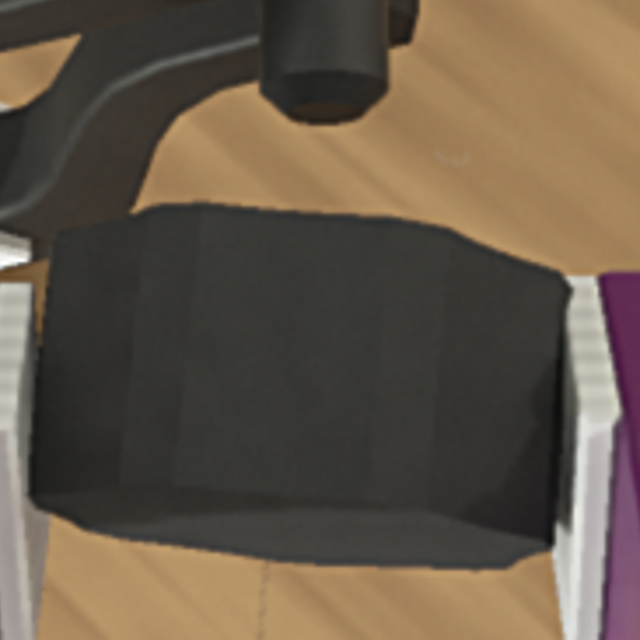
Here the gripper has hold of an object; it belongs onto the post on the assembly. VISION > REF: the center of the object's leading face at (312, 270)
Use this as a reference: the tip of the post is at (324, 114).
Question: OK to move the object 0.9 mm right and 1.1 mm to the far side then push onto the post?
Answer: No. Tilt the object's tail end 6° right, pivoting on its leading end. Then make that move, and slide it straight on.

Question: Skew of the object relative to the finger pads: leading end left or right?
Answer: Right

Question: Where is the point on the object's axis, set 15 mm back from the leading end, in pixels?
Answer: (289, 510)

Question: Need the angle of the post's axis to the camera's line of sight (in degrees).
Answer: 73°

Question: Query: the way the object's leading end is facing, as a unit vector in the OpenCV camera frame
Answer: [0.10, -0.97, 0.21]

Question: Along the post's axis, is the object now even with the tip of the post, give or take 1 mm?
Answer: No

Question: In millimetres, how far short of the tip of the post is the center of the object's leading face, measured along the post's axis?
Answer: 10.3 mm

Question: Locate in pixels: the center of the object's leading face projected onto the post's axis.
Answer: (327, 274)

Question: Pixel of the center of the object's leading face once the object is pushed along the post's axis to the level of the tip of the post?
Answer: (310, 109)
